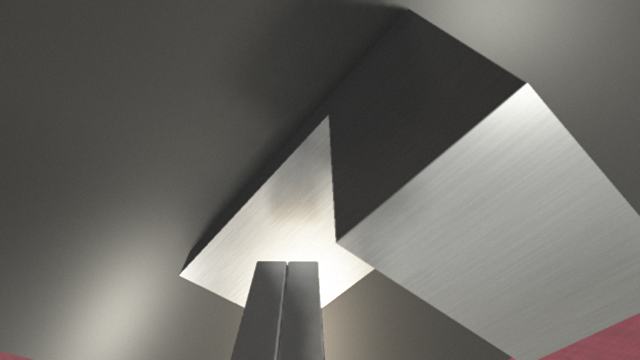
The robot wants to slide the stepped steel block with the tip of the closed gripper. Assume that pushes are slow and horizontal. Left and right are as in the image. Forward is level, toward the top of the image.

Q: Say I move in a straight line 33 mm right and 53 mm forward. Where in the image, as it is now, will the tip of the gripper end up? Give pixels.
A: [413, 126]

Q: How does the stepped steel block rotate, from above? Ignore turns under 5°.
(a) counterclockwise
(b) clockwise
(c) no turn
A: b

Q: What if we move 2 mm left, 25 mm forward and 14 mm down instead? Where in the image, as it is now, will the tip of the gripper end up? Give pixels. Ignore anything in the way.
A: [280, 189]

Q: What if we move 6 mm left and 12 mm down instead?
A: [273, 249]

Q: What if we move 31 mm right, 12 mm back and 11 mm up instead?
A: [385, 326]

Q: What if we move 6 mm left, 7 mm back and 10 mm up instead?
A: [269, 315]

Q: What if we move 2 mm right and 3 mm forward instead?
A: [293, 269]
